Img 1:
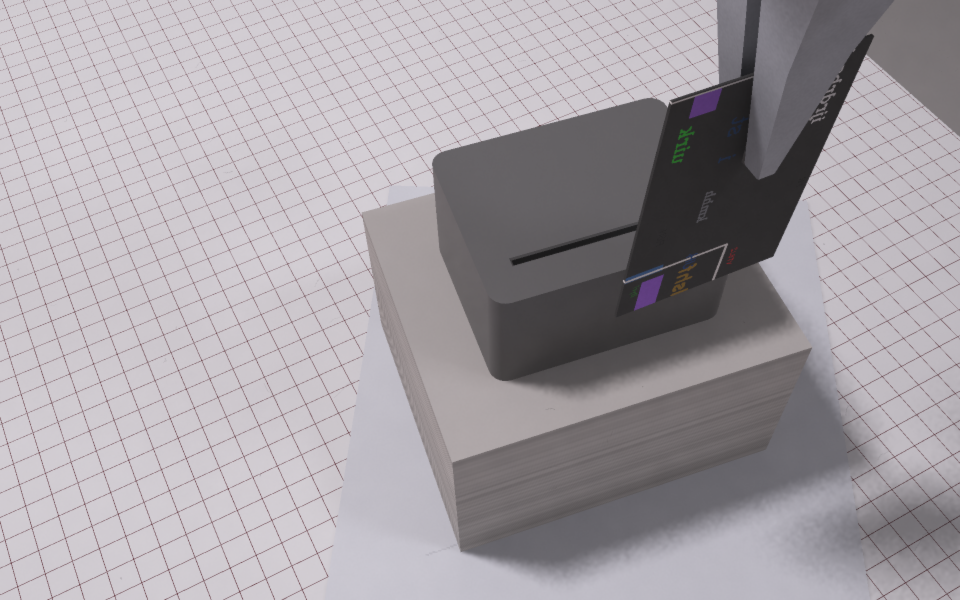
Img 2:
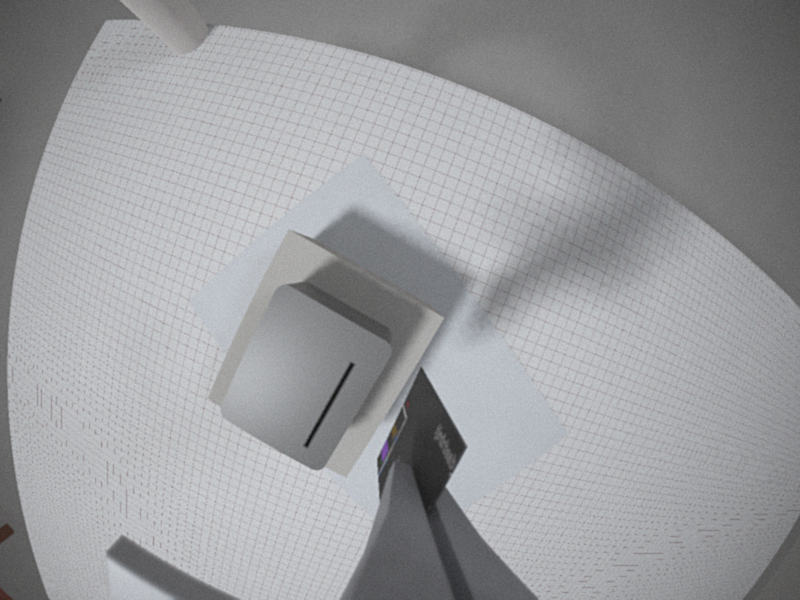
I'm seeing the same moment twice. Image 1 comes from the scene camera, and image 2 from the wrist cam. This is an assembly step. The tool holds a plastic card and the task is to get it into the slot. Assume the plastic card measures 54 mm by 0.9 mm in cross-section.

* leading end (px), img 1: [695, 285]
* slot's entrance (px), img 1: [595, 238]
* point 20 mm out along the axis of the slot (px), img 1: [600, 195]
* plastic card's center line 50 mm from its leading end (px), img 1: [736, 173]
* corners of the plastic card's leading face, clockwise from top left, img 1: [618, 314], [767, 256], [769, 258], [619, 316]
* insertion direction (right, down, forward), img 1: [0.02, 0.58, 0.81]
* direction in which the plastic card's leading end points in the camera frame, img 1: [-0.03, 0.55, 0.83]
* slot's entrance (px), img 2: [327, 407]
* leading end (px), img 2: [398, 415]
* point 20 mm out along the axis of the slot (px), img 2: [321, 422]
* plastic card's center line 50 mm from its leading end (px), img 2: [409, 463]
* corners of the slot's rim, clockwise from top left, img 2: [350, 362], [354, 364], [307, 447], [304, 445]
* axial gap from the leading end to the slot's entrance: 7.8 mm
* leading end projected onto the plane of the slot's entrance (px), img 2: [398, 409]
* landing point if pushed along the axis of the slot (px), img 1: [691, 301]
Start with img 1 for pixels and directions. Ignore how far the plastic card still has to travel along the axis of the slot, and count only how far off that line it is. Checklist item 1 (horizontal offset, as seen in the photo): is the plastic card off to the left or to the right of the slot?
Right
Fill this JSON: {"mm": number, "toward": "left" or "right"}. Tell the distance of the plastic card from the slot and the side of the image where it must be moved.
{"mm": 32.0, "toward": "left"}
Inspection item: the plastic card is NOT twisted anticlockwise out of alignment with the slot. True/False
False
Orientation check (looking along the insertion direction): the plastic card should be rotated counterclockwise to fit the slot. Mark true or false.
False
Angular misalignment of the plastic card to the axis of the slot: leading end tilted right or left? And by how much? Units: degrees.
left, 3°
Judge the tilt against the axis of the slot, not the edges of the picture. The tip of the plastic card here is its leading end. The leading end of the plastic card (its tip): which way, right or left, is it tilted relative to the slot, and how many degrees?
Left, 3°
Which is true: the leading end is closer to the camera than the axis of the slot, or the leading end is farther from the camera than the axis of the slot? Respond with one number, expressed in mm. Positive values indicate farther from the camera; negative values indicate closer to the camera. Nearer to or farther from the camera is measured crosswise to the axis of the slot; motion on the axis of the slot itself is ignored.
-17.7
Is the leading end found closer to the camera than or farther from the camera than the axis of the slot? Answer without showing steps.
closer
